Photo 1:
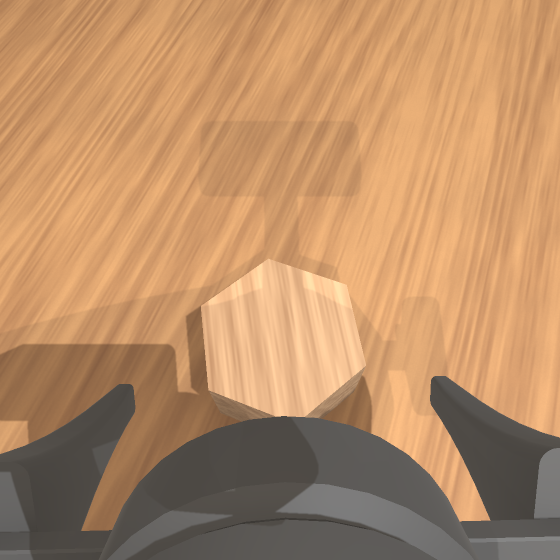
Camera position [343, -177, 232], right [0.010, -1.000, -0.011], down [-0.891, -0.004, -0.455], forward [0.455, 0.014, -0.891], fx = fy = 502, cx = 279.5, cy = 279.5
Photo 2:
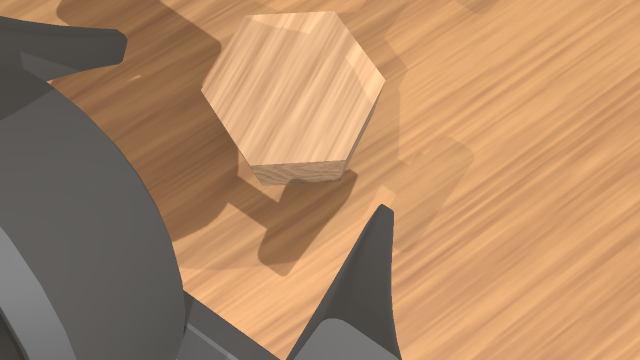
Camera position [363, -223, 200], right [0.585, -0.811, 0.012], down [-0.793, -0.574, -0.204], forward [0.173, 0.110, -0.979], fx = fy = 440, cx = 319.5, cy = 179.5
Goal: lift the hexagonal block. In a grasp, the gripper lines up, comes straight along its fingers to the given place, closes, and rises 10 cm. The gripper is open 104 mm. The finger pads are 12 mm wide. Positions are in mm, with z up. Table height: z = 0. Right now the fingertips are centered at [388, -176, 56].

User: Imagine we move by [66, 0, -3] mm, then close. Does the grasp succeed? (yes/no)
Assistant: no

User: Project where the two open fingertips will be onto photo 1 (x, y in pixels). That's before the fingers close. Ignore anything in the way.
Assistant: [160, 241] and [409, 235]

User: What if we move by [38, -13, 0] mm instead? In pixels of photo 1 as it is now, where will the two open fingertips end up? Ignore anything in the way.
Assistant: [182, 300] and [452, 293]

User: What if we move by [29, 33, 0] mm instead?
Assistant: [59, 321] and [334, 315]
